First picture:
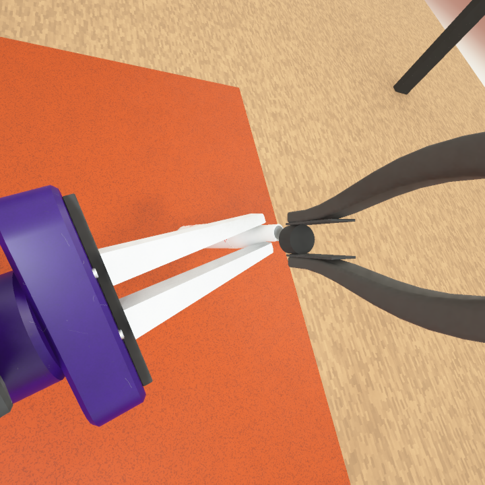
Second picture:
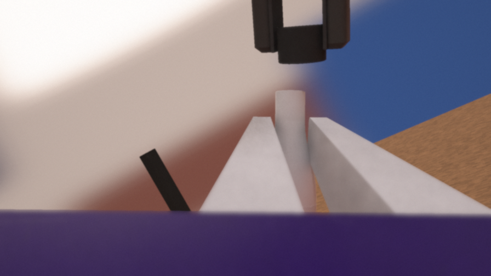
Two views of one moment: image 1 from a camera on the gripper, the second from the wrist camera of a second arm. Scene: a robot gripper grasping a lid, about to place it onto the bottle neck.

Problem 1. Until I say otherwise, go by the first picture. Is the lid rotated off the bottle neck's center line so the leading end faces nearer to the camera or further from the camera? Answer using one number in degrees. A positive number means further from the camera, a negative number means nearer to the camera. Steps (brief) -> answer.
Leading end at [290, 239]
10 mm back along its center line: [300, 239]
If it were straight, that would be at [304, 239]
The difference has a component of 3.1 px nearer to the camera
At about 1.1 px/mm, that's 3.1 / 1.1 = 2.8 mm
Its rear end leans asin(2.8 / 10) = 16° that way, so its leading end points further from the camera
=> +16
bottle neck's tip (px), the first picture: [278, 232]
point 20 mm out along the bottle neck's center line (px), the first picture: [304, 231]
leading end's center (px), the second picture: [302, 61]
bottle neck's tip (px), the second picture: [290, 91]
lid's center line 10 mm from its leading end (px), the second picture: [301, 32]
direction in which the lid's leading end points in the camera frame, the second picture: [0.08, 0.96, 0.28]
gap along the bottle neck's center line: 10.4 mm
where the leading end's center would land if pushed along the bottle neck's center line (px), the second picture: [301, 91]
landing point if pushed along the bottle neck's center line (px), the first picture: [277, 239]
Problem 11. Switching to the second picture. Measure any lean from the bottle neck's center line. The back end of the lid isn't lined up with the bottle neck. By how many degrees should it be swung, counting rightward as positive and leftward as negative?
+3°
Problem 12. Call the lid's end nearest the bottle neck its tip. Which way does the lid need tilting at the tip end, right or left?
Left
